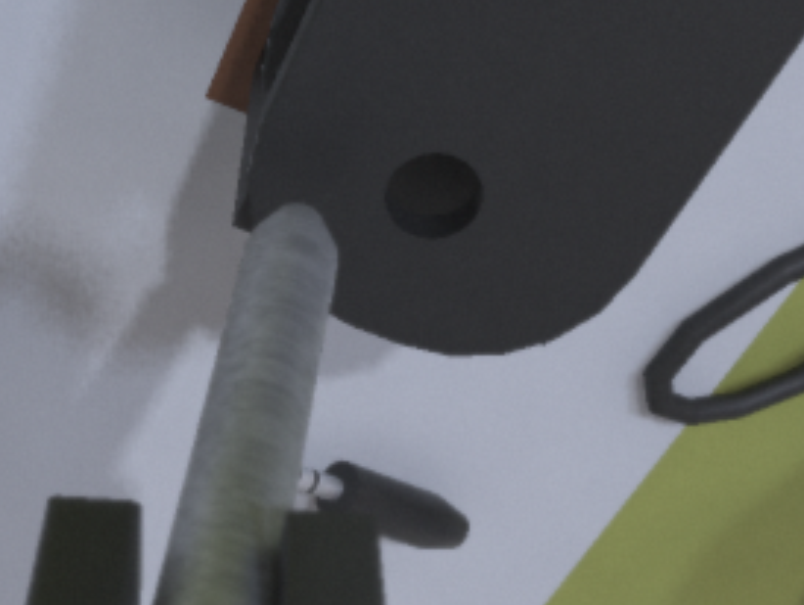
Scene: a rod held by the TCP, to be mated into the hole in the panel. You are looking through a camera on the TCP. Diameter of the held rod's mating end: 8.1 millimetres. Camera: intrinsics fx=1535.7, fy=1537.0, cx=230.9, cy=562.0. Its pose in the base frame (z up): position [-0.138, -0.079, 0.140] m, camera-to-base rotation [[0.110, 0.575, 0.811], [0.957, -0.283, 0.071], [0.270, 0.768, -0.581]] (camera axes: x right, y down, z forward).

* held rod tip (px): [297, 226]
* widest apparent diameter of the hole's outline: 99 px
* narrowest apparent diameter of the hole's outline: 85 px
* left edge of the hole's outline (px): [384, 196]
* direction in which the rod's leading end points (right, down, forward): [0.15, -0.70, 0.70]
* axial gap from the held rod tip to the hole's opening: 6 mm
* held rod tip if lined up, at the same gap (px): [434, 231]
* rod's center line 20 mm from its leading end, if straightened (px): [286, 366]
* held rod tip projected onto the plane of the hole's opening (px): [300, 191]
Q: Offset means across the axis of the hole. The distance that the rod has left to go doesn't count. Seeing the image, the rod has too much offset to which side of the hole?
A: The left
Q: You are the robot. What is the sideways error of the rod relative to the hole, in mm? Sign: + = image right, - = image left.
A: -12 mm
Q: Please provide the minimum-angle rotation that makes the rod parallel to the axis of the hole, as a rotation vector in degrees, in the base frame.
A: [-4, 1, -1]
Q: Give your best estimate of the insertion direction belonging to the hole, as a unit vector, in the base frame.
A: [0.18, 0.32, -0.93]
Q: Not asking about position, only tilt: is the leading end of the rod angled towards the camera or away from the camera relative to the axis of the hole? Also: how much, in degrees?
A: 0 deg
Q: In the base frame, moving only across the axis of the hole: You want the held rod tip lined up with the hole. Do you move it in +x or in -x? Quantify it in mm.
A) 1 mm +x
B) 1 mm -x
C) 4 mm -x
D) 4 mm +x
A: A
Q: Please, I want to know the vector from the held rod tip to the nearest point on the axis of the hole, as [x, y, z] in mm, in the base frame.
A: [1.2, 11.2, 4.1]
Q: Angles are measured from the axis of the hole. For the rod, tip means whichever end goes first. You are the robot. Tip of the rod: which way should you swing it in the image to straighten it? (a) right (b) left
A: b
